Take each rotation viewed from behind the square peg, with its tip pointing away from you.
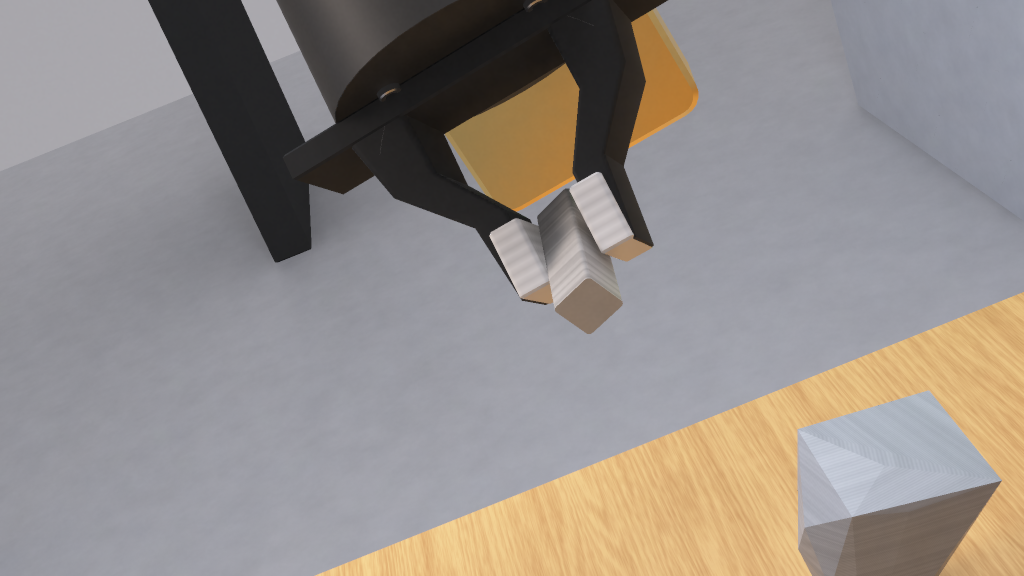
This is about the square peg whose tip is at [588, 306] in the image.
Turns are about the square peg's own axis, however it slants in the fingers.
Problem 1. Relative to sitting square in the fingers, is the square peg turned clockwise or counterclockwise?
Clockwise
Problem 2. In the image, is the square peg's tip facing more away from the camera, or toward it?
Toward
